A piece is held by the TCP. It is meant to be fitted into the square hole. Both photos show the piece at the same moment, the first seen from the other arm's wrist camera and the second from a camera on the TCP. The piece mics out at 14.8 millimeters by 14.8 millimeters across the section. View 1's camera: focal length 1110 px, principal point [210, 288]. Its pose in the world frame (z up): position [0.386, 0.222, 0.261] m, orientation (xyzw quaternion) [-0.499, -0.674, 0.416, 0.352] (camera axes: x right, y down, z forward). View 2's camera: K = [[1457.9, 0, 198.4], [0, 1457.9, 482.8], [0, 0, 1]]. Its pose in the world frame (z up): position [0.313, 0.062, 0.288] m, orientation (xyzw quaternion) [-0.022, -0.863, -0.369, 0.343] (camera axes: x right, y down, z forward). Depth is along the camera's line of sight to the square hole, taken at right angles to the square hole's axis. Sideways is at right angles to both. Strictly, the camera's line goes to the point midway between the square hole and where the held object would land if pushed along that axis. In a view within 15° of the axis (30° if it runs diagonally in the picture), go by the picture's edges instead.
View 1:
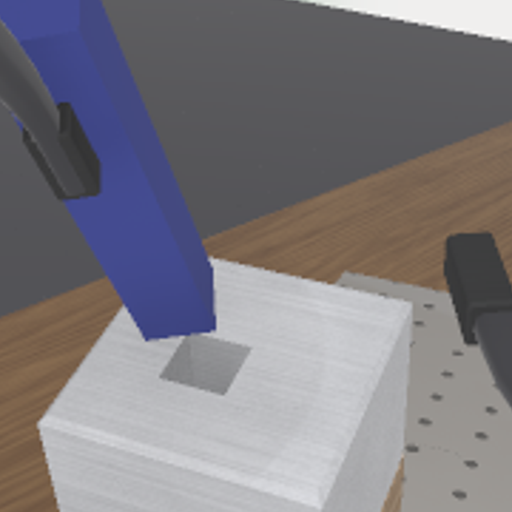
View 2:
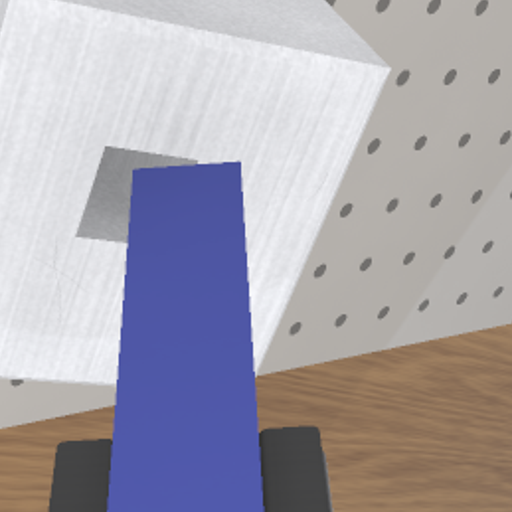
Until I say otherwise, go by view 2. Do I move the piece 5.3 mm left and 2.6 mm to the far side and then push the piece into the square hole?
Not yet. Swing the piece's tail end 15° right and 16° to the far side, pivoting on its tip. Roll it 24° clockwise, as seen from its tail end. Then make that move, and push it straight in.
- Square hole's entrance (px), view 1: [205, 362]
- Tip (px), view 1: [179, 304]
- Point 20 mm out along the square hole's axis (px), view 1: [198, 291]
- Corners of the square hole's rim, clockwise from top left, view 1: [188, 331], [252, 347], [224, 395], [158, 377]
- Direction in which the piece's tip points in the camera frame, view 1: [0.21, 0.47, 0.86]
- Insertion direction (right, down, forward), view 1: [0.07, 0.76, 0.65]
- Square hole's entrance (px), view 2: [136, 198]
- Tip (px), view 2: [190, 214]
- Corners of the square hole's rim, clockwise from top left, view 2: [105, 145], [198, 160], [165, 247], [75, 236]
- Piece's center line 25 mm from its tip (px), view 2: [190, 302]
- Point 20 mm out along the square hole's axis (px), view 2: [183, 272]
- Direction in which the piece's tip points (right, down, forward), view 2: [0.00, -0.59, 0.80]
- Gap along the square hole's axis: 13.4 mm
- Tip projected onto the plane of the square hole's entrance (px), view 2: [158, 166]
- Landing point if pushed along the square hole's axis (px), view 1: [185, 351]
